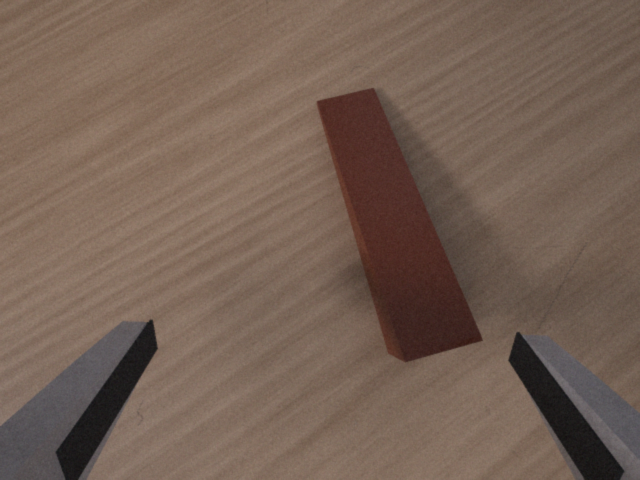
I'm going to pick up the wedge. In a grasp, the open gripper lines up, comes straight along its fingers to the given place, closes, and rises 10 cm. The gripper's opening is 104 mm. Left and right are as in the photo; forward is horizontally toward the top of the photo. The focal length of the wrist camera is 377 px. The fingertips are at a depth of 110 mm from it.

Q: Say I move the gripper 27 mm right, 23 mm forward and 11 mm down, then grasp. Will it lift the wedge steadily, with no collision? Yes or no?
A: No

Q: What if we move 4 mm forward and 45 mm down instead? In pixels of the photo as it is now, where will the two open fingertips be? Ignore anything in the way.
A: (202, 318) and (455, 326)

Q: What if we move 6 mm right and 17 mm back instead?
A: (171, 396) and (538, 408)

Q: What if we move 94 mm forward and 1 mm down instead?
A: (180, 52) and (483, 63)
